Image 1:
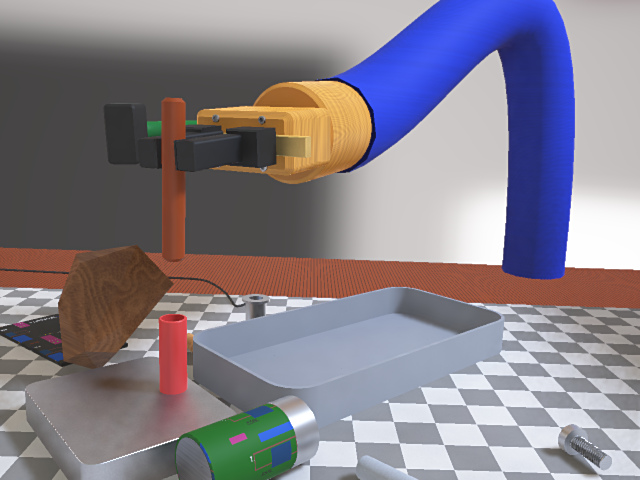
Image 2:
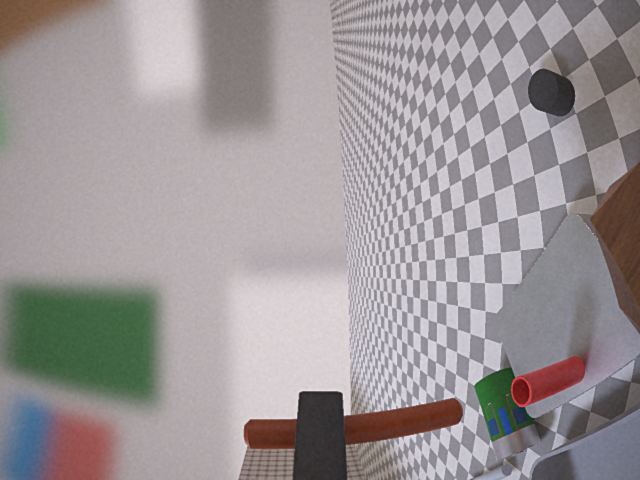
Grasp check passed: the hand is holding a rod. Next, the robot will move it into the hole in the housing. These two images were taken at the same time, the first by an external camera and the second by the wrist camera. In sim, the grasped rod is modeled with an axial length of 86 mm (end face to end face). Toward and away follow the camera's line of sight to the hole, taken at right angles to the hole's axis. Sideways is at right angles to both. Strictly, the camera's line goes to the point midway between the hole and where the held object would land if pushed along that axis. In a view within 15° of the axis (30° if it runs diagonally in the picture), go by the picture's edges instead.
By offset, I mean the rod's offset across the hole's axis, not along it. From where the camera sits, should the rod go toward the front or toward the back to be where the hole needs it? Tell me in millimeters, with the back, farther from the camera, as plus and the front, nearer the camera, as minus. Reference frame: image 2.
-2.4 mm
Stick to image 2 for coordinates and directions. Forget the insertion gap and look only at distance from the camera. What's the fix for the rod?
Move it toward the camera.
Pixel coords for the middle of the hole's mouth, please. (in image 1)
[172, 317]
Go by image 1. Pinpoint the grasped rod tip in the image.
[173, 260]
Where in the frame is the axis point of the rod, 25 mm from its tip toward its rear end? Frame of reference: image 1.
[173, 214]
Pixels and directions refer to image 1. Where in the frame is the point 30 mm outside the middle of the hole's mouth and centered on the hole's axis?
[172, 264]
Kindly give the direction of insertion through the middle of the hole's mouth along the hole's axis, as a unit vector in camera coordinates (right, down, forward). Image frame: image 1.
[-0.04, 0.98, 0.18]
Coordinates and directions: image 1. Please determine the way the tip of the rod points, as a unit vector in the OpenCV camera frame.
[-0.04, 0.98, 0.18]
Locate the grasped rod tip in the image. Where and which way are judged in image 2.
[458, 410]
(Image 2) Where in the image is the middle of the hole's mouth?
[520, 391]
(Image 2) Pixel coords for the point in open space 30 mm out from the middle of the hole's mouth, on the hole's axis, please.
[467, 408]
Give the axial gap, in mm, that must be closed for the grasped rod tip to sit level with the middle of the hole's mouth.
33.1 mm
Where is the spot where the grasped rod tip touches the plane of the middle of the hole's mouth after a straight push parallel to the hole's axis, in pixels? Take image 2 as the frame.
[517, 392]
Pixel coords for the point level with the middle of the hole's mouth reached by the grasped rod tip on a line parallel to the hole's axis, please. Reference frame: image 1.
[174, 319]
